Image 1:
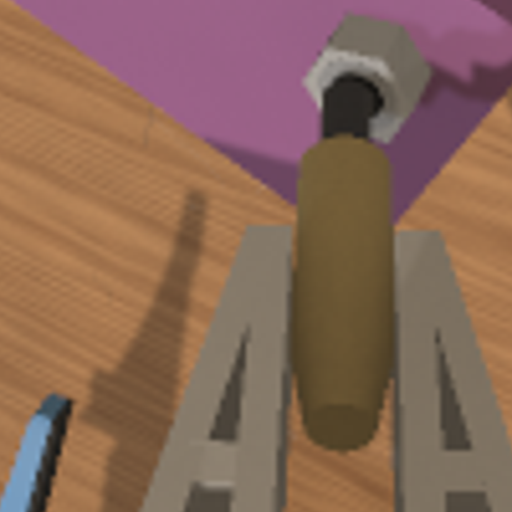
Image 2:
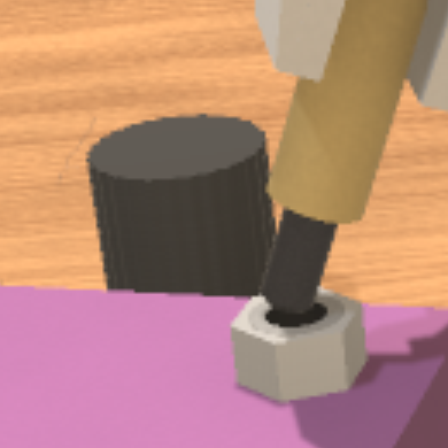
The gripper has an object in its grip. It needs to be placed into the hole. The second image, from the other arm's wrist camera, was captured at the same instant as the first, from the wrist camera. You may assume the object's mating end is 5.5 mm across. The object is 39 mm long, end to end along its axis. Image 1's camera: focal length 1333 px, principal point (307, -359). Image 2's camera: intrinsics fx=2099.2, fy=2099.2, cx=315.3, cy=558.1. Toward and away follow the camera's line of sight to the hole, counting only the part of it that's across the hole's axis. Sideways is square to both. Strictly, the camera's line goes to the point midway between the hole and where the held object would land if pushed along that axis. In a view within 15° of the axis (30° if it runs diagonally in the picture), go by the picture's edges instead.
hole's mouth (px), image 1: (357, 95)
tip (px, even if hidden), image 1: (346, 93)
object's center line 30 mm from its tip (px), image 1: (342, 335)
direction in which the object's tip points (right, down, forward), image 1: [0.04, -0.43, 0.90]
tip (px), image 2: (284, 304)
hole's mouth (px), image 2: (296, 314)
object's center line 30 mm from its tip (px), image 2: (371, 10)
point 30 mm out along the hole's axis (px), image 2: (264, 13)
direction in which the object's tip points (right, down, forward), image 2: [-0.27, 0.84, 0.47]
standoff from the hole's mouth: 0.8 mm
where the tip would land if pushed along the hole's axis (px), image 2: (285, 312)
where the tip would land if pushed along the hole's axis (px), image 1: (349, 88)
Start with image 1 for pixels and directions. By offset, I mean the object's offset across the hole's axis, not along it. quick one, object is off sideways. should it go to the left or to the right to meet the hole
to the right
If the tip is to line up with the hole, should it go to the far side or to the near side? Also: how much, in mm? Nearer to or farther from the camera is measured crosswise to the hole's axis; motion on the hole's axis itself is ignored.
far side, 0.3 mm
